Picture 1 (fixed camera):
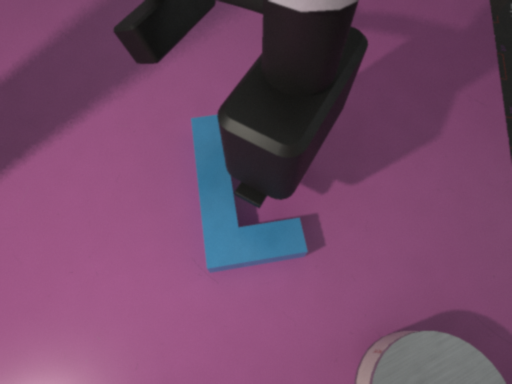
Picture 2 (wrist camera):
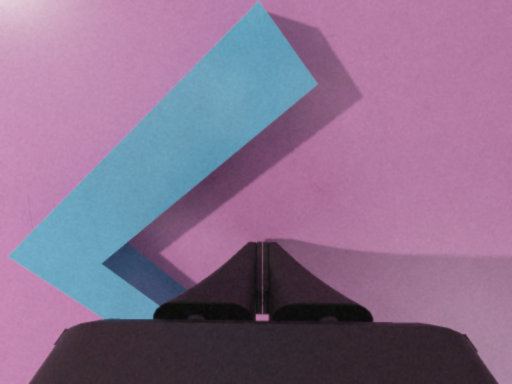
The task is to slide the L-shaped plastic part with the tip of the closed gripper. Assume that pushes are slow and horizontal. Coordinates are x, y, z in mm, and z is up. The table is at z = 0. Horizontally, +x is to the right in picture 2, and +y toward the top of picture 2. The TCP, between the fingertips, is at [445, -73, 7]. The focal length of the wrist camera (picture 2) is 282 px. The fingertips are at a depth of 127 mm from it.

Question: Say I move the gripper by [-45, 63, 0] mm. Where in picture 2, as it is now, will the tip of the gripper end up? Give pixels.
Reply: [135, 108]

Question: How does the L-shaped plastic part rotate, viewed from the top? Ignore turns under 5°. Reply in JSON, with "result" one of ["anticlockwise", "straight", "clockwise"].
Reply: {"result": "anticlockwise"}

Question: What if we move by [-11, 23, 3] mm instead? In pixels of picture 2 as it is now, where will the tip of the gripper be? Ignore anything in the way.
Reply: [235, 212]
